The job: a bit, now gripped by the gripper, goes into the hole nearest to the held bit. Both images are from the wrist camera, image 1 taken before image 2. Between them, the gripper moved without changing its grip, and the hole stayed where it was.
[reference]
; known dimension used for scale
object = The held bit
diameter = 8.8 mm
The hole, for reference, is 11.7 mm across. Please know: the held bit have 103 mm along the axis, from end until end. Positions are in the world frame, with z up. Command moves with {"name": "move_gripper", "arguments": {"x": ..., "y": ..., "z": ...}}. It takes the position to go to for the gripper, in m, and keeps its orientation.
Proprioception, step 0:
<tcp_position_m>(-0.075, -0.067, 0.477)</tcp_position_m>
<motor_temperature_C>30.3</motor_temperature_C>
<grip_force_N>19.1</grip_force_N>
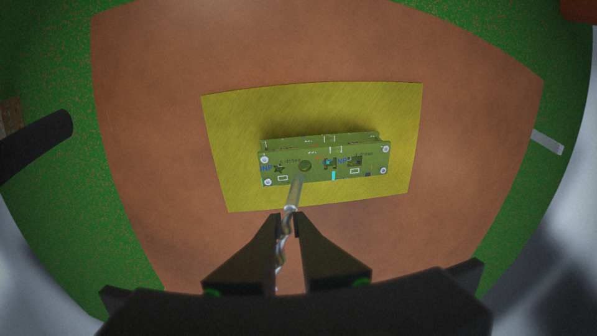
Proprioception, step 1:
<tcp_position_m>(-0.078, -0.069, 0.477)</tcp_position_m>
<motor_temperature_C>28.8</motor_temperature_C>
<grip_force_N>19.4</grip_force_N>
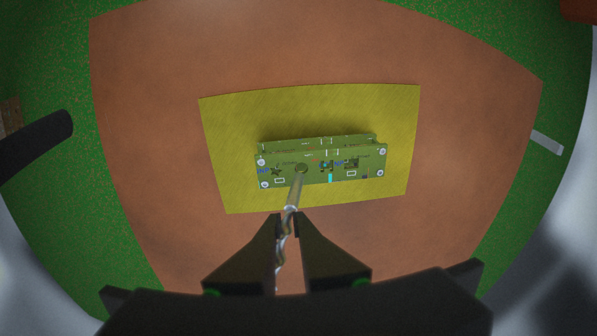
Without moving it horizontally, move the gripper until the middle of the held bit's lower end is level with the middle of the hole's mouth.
{"name": "move_gripper", "arguments": {"x": -0.078, "y": -0.069, "z": 0.467}}
